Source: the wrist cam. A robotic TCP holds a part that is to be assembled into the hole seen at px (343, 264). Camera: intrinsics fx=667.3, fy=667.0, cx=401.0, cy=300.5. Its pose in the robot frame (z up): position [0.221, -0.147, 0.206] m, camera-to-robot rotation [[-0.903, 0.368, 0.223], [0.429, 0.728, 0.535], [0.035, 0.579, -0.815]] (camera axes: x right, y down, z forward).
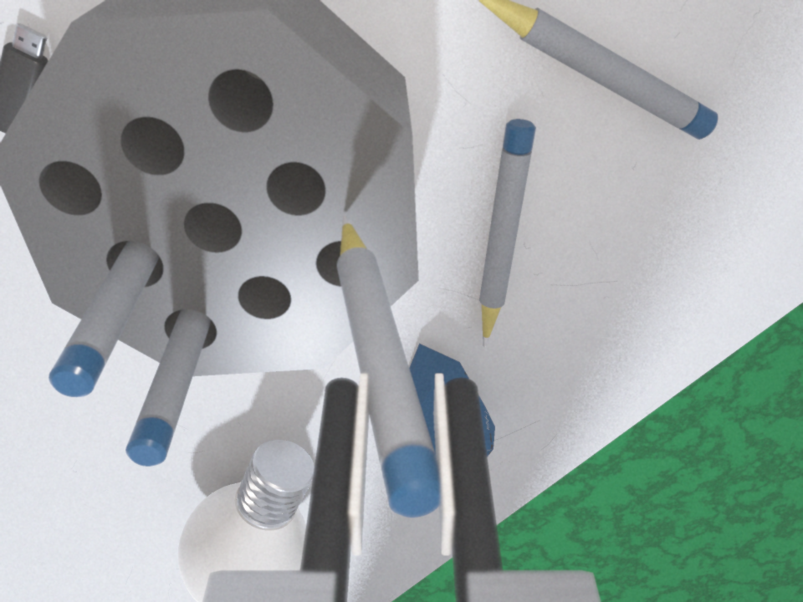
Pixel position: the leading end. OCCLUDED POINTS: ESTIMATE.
[344, 217]

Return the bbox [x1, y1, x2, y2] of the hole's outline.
[316, 240, 370, 286]

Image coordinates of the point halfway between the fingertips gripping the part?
[401, 393]

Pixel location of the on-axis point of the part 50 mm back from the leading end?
[376, 340]

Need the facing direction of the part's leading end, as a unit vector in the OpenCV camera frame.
[-0.20, -0.61, 0.77]

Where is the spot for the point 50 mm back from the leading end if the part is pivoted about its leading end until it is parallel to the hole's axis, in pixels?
[336, 333]

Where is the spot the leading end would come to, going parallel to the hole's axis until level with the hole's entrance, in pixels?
[344, 214]

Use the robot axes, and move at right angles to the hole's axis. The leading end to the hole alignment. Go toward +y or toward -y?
+y

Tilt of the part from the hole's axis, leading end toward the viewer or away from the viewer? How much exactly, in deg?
Toward, 2°

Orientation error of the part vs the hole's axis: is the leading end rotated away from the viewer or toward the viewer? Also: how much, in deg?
Toward, 2°

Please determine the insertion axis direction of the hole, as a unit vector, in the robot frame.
[0.00, 0.00, -1.00]

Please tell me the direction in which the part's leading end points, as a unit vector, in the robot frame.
[0.13, -0.12, -0.99]

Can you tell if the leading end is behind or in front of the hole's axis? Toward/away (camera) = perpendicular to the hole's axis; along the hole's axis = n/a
In front

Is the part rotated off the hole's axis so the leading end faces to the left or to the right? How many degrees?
Left, 10°

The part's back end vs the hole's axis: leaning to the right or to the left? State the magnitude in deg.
Right, 10°
